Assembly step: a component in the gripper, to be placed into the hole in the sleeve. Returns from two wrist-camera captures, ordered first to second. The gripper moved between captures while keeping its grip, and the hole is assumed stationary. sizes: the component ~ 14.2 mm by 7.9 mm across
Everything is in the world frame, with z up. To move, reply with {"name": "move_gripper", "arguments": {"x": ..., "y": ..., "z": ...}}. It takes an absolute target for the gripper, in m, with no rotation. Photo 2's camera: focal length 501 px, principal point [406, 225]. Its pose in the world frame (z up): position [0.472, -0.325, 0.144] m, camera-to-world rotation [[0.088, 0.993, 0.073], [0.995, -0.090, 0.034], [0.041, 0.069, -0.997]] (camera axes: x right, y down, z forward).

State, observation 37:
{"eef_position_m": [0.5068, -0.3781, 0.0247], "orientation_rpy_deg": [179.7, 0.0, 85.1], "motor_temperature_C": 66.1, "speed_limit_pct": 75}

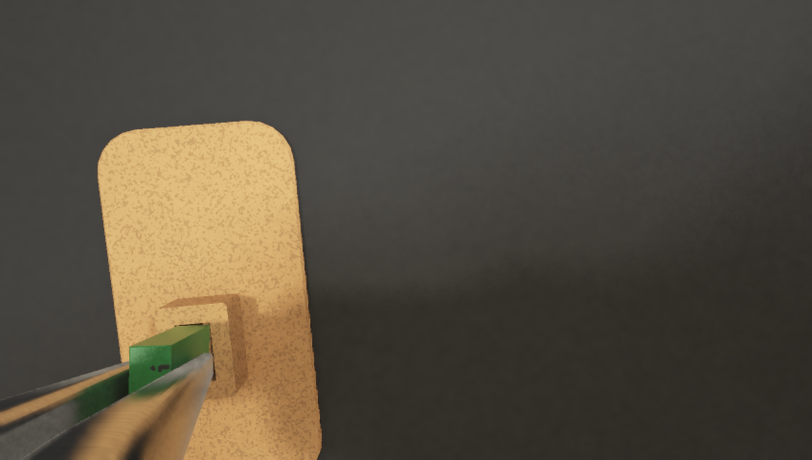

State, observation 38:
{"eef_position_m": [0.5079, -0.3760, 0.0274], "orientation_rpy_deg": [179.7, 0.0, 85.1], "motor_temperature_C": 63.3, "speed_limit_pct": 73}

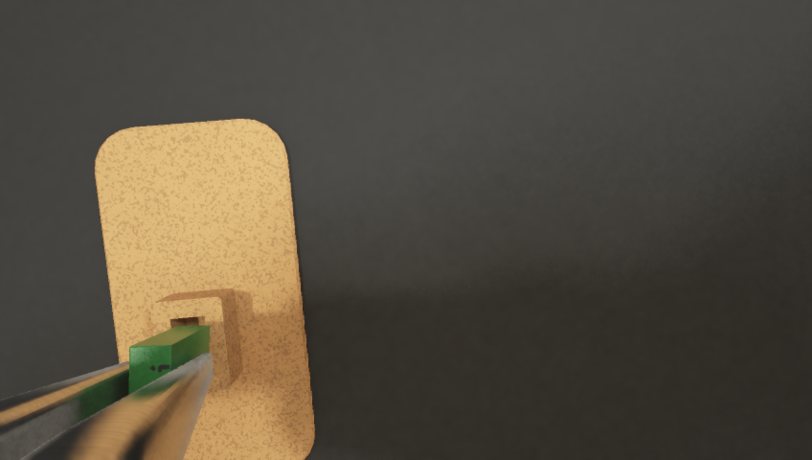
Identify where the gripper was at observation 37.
[0.5068, -0.3781, 0.0247]
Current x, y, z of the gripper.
[0.5079, -0.3760, 0.0274]
